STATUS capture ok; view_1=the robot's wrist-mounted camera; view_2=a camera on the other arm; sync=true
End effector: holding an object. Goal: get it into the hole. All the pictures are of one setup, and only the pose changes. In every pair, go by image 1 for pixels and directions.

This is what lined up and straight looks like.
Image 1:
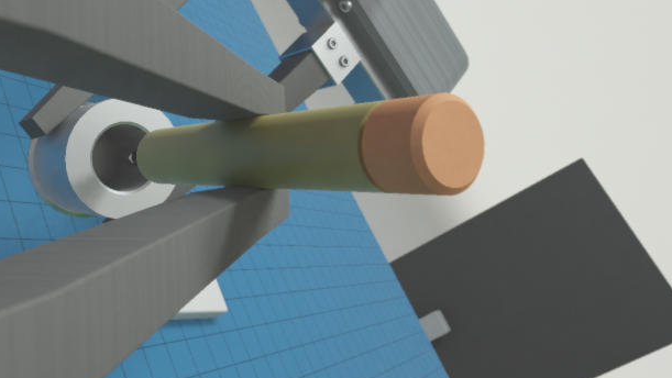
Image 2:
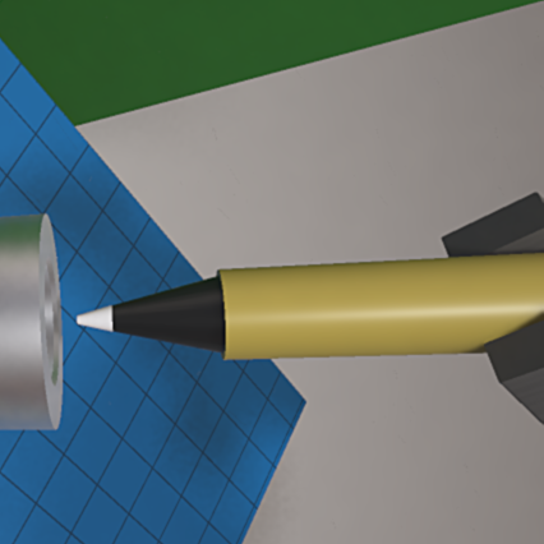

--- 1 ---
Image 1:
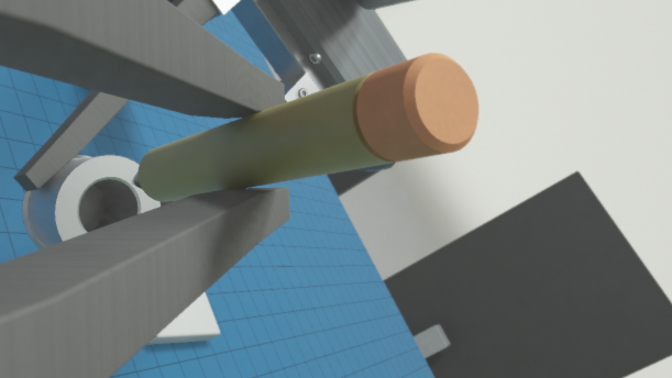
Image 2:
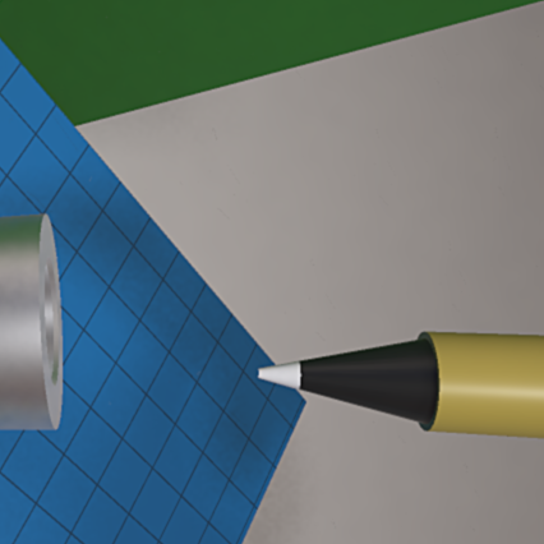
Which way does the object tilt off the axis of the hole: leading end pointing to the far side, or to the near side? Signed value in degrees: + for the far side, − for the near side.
1

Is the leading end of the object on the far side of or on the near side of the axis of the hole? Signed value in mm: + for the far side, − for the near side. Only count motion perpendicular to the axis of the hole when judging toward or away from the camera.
-3.9
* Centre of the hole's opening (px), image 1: (109, 209)
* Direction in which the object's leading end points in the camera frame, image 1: [-0.51, 0.19, 0.84]

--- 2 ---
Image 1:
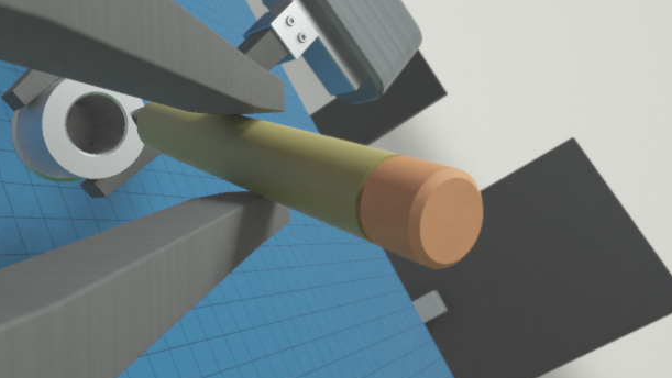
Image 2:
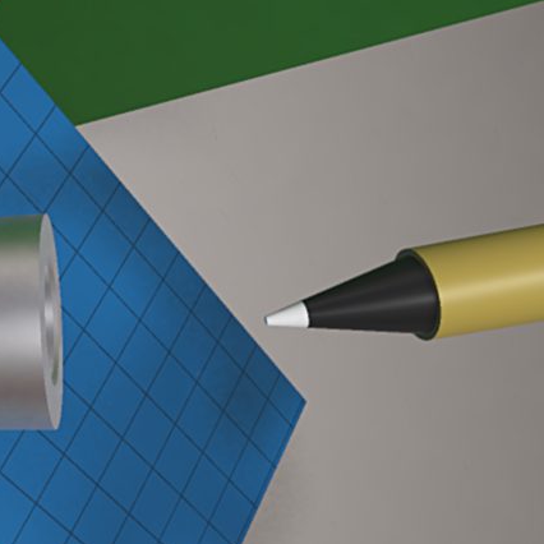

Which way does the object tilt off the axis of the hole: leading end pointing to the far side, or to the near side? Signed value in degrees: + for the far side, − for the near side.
2

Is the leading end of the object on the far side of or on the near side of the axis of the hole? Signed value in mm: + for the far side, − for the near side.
-0.3
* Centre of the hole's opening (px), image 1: (97, 124)
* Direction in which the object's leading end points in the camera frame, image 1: [-0.52, -0.11, 0.85]

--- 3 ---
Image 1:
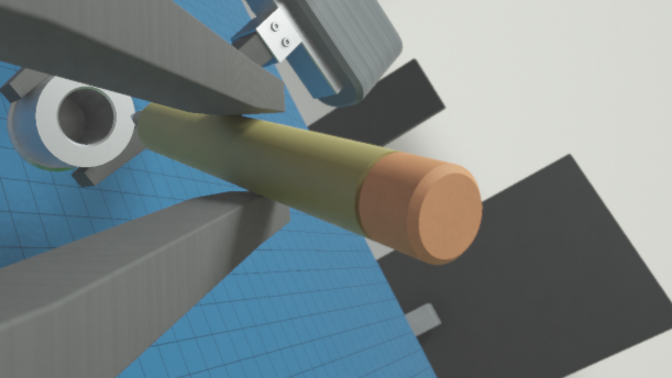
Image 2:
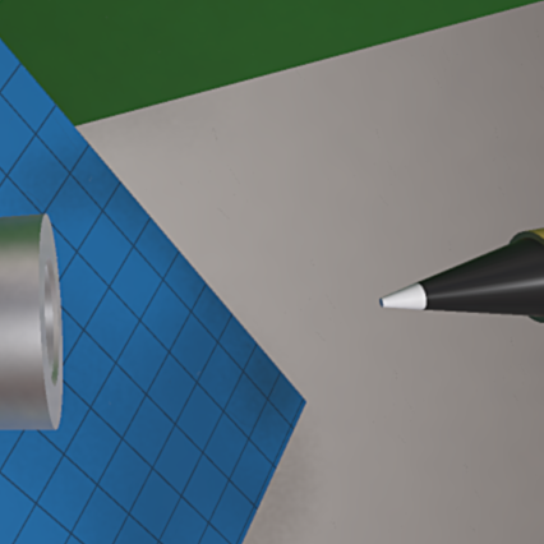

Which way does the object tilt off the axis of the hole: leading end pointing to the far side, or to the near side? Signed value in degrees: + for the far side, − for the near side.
2

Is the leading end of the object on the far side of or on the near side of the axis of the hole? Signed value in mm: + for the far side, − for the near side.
-2.9
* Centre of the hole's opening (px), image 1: (87, 116)
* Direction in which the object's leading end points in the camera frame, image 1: [-0.51, -0.09, 0.85]
